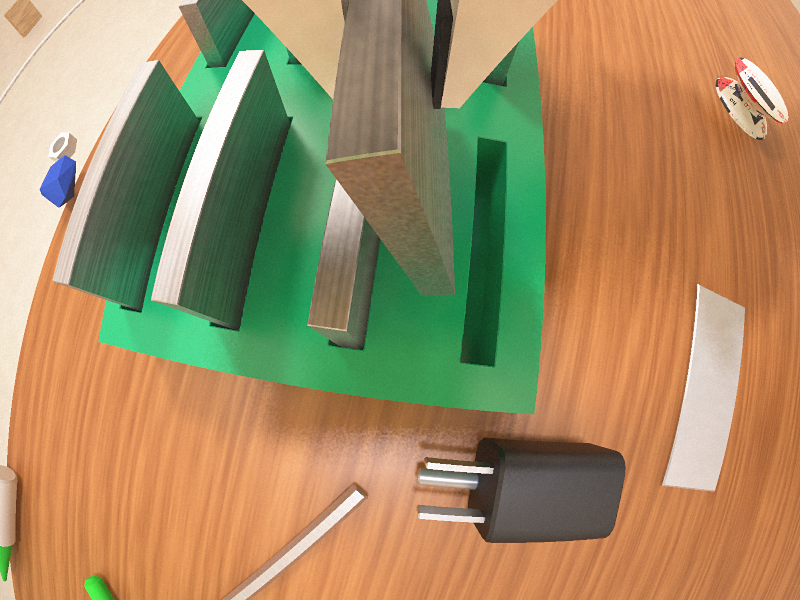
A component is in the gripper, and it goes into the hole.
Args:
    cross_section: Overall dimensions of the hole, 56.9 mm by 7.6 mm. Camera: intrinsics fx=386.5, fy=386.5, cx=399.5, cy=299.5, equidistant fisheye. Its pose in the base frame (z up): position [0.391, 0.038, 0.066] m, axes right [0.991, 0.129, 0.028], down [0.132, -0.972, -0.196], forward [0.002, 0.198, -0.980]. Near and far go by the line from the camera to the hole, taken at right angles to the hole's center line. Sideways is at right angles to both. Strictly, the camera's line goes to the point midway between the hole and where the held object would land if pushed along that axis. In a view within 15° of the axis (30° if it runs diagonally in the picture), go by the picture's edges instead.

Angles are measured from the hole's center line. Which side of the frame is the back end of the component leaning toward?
Left

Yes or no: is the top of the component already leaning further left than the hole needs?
yes

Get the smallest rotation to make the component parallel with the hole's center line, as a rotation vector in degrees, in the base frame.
[0, 15, 0]

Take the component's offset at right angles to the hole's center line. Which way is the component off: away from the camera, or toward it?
away

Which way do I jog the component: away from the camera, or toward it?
toward

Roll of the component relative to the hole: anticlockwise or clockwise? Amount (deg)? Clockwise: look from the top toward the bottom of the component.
anticlockwise, 7°

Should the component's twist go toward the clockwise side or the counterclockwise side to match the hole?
clockwise

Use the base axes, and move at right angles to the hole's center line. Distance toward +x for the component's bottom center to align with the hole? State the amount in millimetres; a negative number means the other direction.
15.1

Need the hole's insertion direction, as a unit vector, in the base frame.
[0.00, 0.00, -1.00]

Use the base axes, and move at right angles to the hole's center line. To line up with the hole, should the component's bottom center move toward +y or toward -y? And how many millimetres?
-y, 9.4 mm

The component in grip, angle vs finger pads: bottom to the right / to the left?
right

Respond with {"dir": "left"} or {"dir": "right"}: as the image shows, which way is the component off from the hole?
{"dir": "left"}

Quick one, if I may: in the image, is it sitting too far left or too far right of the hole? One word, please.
left

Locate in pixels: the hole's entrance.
x=488, y=239

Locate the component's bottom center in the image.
x=434, y=163

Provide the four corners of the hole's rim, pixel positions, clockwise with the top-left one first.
x=478, y=136, x=506, y=142, x=494, y=366, x=460, y=362

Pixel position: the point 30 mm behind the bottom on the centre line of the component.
x=401, y=52

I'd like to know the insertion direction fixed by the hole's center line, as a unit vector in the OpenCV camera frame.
[-0.03, 0.20, 0.98]

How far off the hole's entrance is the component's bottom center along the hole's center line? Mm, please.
13.8 mm

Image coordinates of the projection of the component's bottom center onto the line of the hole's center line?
x=505, y=215

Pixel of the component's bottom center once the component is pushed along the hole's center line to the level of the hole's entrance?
x=427, y=193

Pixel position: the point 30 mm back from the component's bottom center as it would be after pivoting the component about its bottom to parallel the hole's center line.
x=456, y=55

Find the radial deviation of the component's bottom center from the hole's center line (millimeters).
17.8 mm
